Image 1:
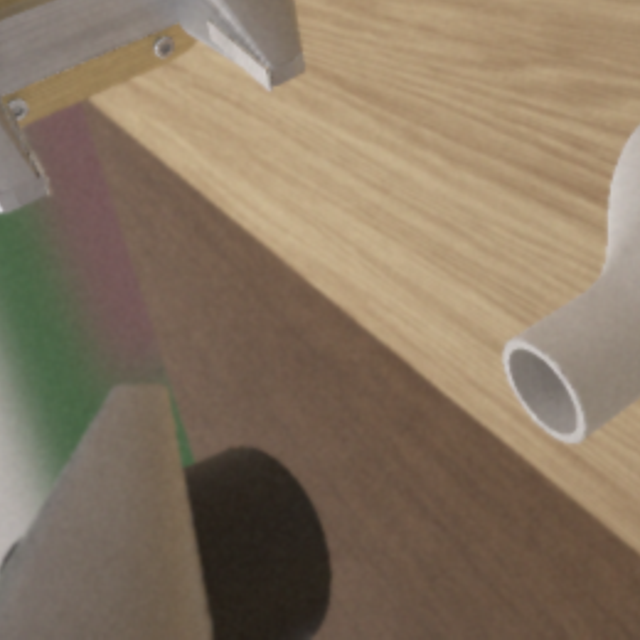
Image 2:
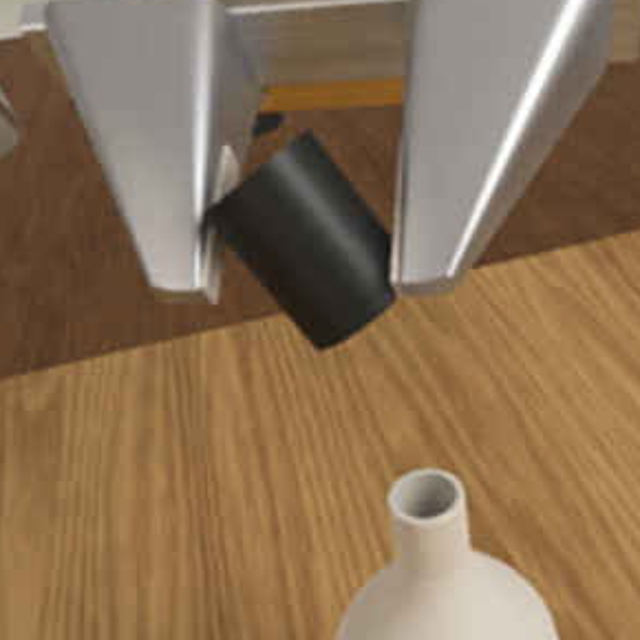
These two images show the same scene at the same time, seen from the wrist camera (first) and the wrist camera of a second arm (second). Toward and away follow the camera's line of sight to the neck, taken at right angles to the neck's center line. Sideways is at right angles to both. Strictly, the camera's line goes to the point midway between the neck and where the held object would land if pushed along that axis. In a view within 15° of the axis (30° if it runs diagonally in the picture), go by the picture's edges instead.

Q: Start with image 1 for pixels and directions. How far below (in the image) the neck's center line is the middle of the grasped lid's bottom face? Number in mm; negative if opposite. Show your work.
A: Leading end at (259, 544), neck at (541, 391)
Gap along the axis ≈ 37.3 mm
Pushed straight on, it lands at (538, 358)
Its miss has a component of 28.9 px up in the image
Scale that way ≈ 9.72 px/mm
Offset = 28.9 / 9.72 = 3.0 mm
So: -3.0

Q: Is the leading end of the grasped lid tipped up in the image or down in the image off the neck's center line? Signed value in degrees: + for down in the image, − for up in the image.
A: 2

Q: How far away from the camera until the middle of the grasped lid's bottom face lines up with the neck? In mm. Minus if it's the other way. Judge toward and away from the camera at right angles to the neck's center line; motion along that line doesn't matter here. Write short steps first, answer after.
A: Image 1: leading end at (259, 544), neck at (541, 391)
Image 2: leading end at (366, 309), neck at (425, 495)
Let g be the gap along the axis, d the offset away from image 1's camera, and s the offset downward in image 1
s ≈ -3.0 mm
In image 1 it looks 30.8 mm out along the axis: 0.88 g + 0.48 d + 0.01 s = 30.8
In image 2 it looks -4.8 mm across the axis (right is positive): 0.87 d + 0.49 s = -4.8
Solving: g = 37.1 mm, d = -3.8 mm
So: 3.8

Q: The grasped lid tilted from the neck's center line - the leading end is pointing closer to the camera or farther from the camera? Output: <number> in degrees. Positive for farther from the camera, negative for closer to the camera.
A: 34
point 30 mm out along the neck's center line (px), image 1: (330, 536)
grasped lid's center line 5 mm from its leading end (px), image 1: (223, 565)
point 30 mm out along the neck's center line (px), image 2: (406, 345)
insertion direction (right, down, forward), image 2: [0.10, 0.80, 0.59]
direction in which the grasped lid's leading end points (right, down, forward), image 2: [0.60, 0.74, 0.30]
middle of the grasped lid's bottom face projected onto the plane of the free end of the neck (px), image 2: (396, 501)
